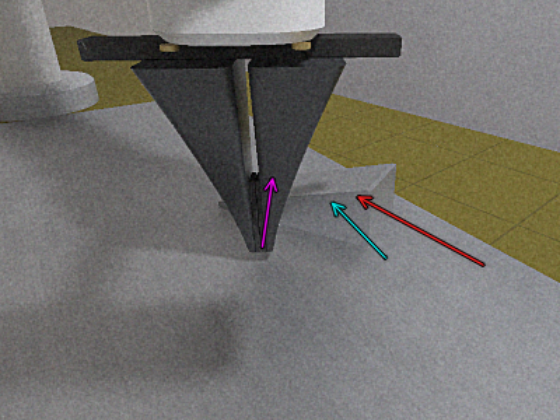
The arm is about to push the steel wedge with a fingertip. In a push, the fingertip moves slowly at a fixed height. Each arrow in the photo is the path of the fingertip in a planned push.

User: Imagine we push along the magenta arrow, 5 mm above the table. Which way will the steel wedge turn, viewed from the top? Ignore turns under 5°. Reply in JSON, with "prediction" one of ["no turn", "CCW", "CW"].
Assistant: {"prediction": "CW"}
